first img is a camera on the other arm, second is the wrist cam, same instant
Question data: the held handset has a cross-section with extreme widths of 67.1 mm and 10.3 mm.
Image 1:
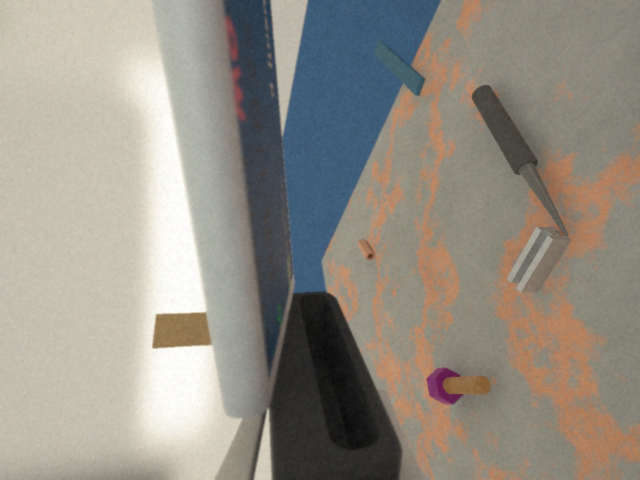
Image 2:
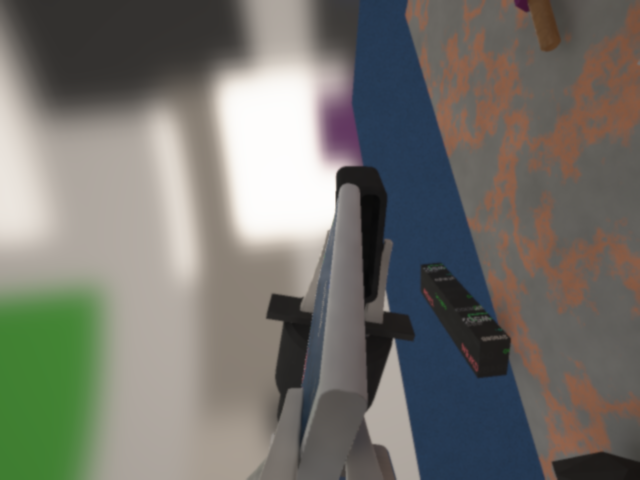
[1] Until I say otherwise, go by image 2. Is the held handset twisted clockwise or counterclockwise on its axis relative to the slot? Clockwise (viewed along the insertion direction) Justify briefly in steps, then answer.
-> Across its tip, its midline runs from (328, 238) to (346, 242)
Matched to the slot, that would run from (327, 240) to (346, 240)
So it's rolled about 11° clockwise
Answer: Clockwise

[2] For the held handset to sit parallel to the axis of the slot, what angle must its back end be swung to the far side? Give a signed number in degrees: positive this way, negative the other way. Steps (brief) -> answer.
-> If it were straight, the held handset would be seen about 28° from end-on
It's seen about 28° from end-on
Its back end leans 28 - 28 = 0°
Answer: 0

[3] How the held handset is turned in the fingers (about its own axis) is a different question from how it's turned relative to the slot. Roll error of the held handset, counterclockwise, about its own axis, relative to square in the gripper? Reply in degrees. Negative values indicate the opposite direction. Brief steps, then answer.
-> Across its tip, its midline runs from (328, 238) to (346, 242)
Square in the fingers, that would run from (327, 240) to (346, 240)
So it's rolled about 11° clockwise
Answer: -11

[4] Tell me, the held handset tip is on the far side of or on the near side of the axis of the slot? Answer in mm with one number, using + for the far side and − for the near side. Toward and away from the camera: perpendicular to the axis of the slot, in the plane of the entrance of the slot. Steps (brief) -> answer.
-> Image 2: tip at (337, 240), slot at (366, 250)
Image 1: tip at (268, 329), slot at (328, 348)
Let g be the gap along the axis, d the offset away from image 2's camera, and s the offset to the right in image 2
s ≈ -15.5 mm
In image 2 it looks -8.1 mm out along the axis: 0.5 g + 0.86 d + 0.06 s = -8.1
In image 1 it looks 4.9 mm out along the axis: 0.82 g - 0.54 d + 0.2 s = 4.9
Solving: g = 3.1 mm, d = -10.1 mm
Answer: -10.1
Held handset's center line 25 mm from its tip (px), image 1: (259, 251)
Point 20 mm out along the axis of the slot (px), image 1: (329, 285)
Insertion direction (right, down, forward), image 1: [-0.01, 0.95, 0.32]
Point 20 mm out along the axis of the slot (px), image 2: (369, 269)
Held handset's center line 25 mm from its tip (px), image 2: (335, 264)
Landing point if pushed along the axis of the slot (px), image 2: (337, 237)
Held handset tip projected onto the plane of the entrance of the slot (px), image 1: (268, 338)

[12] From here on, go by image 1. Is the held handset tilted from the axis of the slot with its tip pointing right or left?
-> Right

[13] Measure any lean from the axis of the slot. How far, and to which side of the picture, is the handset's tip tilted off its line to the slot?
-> 4° to the right
